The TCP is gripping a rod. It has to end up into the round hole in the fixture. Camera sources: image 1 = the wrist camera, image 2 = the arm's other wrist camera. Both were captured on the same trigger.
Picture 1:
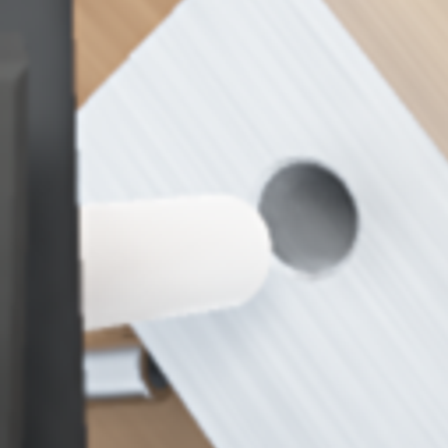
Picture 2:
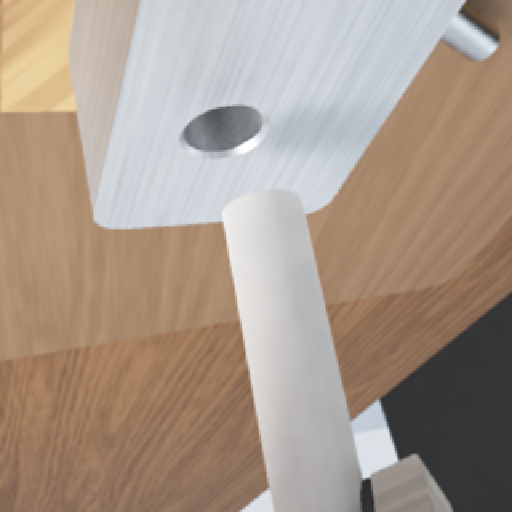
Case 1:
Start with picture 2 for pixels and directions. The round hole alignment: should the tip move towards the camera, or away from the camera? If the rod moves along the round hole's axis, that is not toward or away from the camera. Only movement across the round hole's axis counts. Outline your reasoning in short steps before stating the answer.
Picture 2: tip at (262, 207), round hole at (225, 133)
Picture 1: tip at (221, 250), round hole at (303, 219)
Let g be the gap along the axis, d the offset away from picture 2's camera, and s the offset to the right in picture 2
s ≈ 2.9 mm
In picture 2 it looks 13.9 mm out along the axis: 0.84 g + 0.55 d - 0.01 s = 13.9
In picture 1 it looks 0.8 mm across the axis (down is positive): -0.71 d + 0.7 s = 0.8
Solving: g = 15.4 mm, d = 1.7 mm
Final answer: towards
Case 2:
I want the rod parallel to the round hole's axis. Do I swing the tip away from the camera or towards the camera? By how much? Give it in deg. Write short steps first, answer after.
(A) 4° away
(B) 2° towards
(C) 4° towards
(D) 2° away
Tip at (262, 207)
30 mm back along its center line: (296, 381)
If it were straight, that would be at (308, 375)
The difference has a component of 3.7 px away from the camera
At about 1.72 px/mm, that's 3.7 / 1.72 = 2.2 mm
Its tail end leans asin(2.2 / 30) = 4° that way, so its tip points towards the camera
Final answer: A
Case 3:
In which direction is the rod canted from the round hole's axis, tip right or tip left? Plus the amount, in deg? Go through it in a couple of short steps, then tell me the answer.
Tip at (262, 207)
30 mm back along its center line: (296, 381)
If it were straight, that would be at (308, 375)
The difference has a component of 13.7 px left
At about 6.48 px/mm, that's 13.7 / 6.48 = 2.1 mm
Its tail end leans asin(2.1 / 30) = 4° that way, so its tip points right
Final answer: right, 4°
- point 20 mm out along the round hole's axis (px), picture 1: (222, 243)
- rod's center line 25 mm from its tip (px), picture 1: (101, 265)
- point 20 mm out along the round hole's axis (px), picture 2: (250, 230)
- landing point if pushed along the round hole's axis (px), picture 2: (242, 134)
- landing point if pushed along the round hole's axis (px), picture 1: (283, 231)
